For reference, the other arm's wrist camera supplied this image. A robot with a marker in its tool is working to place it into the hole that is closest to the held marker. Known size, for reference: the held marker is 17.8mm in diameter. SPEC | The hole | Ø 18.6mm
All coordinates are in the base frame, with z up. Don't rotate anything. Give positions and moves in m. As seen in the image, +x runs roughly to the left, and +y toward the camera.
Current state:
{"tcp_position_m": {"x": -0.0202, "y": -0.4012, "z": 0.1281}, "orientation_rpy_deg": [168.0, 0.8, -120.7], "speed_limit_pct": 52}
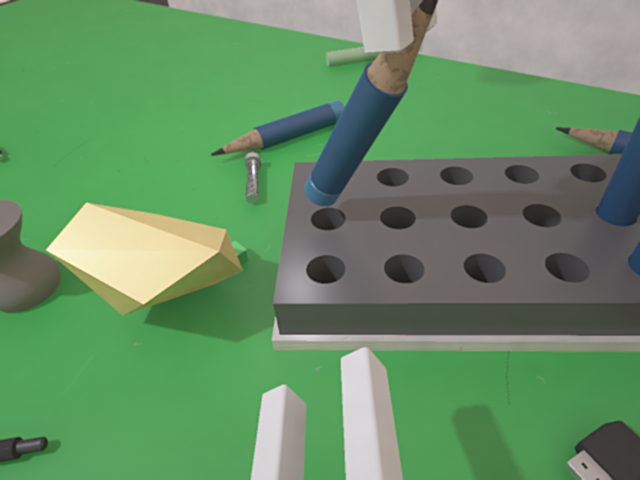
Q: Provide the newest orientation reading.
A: [168.0, 0.8, -120.7]
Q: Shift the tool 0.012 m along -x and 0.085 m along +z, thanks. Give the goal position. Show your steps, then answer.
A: Now at {"x": -0.0202, "y": -0.4012, "z": 0.1281}
Move by {"x": -0.0120, "y": 0.0000, "z": 0.0850}
x: -0.0202 - 0.0120 = -0.0322
y: -0.4012 + 0.0000 = -0.4012
z: 0.1281 + 0.0850 = 0.2131
Final answer: {"x": -0.0322, "y": -0.4012, "z": 0.2131}
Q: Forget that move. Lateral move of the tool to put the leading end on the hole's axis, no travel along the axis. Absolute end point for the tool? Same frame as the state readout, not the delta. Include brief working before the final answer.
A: Now at {"x": -0.0202, "y": -0.4012, "z": 0.1281}
Move by {"x": -0.0032, "y": 0.0020, "z": 0.0000}
x: -0.0202 - 0.0032 = -0.0234
y: -0.4012 + 0.0020 = -0.3992
z: 0.1281 + 0.0000 = 0.1281
Final answer: {"x": -0.0234, "y": -0.3992, "z": 0.1281}
